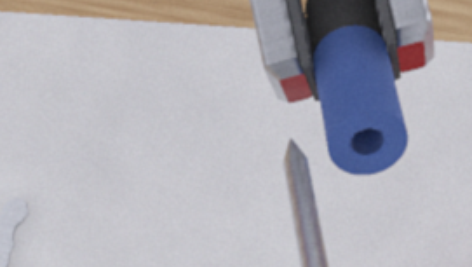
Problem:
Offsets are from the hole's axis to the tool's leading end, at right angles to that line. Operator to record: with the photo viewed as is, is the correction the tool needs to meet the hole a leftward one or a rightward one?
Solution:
Rightward
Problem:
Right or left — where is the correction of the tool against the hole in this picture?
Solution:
Right
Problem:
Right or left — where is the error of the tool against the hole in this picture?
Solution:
Left
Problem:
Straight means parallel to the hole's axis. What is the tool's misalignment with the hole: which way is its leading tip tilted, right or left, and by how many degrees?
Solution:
Left, 1.9 degrees
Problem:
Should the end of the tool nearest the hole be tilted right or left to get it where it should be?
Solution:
right
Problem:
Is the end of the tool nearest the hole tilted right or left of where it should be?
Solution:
left
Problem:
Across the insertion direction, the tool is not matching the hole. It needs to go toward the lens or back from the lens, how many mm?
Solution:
Back from the lens, 10.4 mm.
